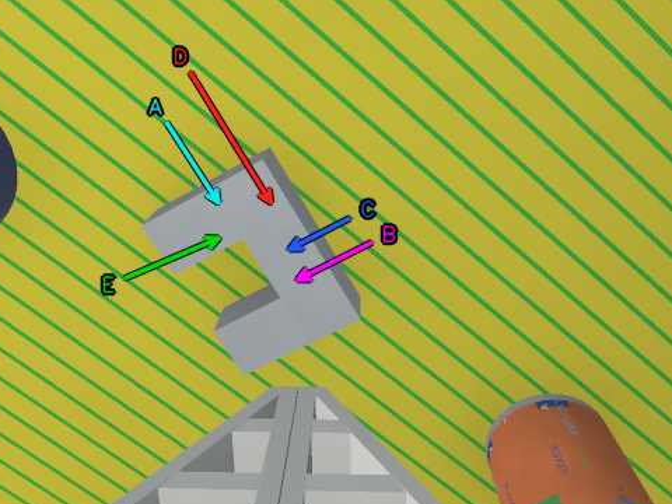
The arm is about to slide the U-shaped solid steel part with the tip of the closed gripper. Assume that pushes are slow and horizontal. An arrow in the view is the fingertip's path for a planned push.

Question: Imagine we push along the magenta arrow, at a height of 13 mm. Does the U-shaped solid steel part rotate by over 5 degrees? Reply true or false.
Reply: true

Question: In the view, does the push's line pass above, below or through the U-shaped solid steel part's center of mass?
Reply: Below it
